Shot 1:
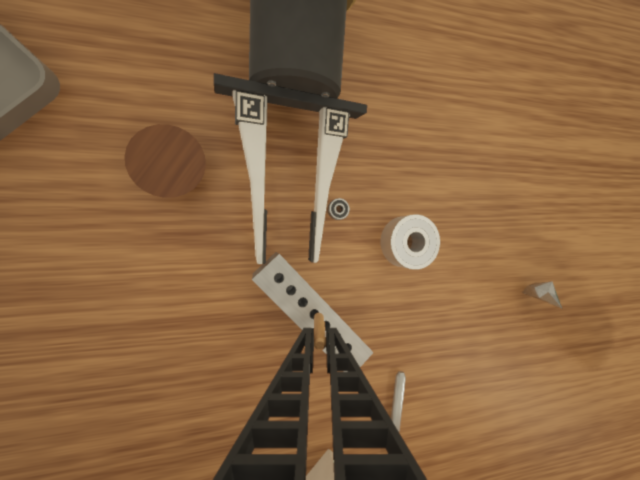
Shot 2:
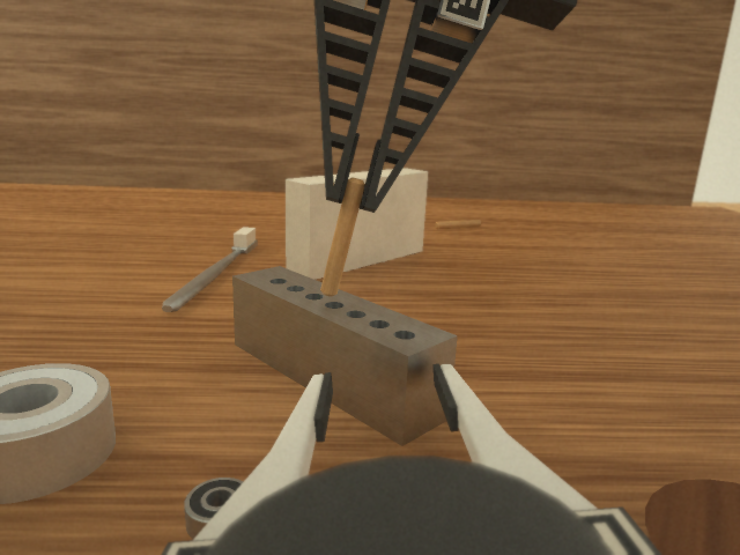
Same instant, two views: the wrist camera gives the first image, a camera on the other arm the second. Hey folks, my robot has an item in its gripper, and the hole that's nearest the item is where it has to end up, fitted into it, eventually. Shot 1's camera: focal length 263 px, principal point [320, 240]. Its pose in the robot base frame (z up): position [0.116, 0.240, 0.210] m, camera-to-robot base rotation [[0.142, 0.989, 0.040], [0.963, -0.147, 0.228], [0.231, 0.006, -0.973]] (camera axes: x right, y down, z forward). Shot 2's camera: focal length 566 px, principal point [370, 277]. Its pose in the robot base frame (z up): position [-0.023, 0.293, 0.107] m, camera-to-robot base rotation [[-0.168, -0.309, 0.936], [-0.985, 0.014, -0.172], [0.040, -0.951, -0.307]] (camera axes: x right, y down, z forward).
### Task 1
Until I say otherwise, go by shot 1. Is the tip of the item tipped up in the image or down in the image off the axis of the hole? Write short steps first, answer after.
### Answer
Tip at [319, 316]
30 mm back along its center line: [319, 334]
If it were straight, that would be at [330, 332]
The difference has a component of 1.8 px down in the image
At about 1.75 px/mm, that's 1.8 / 1.75 = 1.0 mm
Its tail end leans asin(1.0 / 30) = 2° that way, so its tip points up in the image
Answer: Up
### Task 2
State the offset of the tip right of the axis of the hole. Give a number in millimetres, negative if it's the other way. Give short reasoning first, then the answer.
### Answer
Tip at [319, 316], hole at [314, 314]
Gap along the axis ≈ 3.8 mm
Pushed straight in, it lands at [317, 315]
Its miss has a component of 3.4 px right
Scale that way ≈ 1.41 px/mm
Offset = 3.4 / 1.41 = 2.4 mm
Answer: 2.4
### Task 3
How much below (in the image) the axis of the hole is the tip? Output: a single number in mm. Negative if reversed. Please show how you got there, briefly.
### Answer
Tip at [319, 316], hole at [314, 314]
Gap along the axis ≈ 3.8 mm
Pushed straight in, it lands at [317, 315]
Its miss has a component of 1.3 px down in the image
Scale that way ≈ 1.44 px/mm
Offset = 1.3 / 1.44 = 0.9 mm
Answer: 0.9
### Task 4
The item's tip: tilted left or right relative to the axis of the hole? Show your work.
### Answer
Tip at [319, 316]
30 mm back along its center line: [319, 334]
If it were straight, that would be at [330, 332]
The difference has a component of 11.0 px left
At about 1.71 px/mm, that's 11.0 / 1.71 = 6.4 mm
Its tail end leans asin(6.4 / 30) = 12° that way, so its tip points right
Answer: Right
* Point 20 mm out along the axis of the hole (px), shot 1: [321, 323]
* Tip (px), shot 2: [328, 294]
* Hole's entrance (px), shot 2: [334, 305]
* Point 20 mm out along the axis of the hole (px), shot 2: [335, 253]
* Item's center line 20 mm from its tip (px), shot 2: [340, 243]
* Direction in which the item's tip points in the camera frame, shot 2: [-0.25, 0.93, 0.26]
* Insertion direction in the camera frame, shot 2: [-0.04, 0.95, 0.31]
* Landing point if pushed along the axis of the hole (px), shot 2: [327, 304]
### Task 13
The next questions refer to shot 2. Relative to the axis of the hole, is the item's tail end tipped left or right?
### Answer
Right
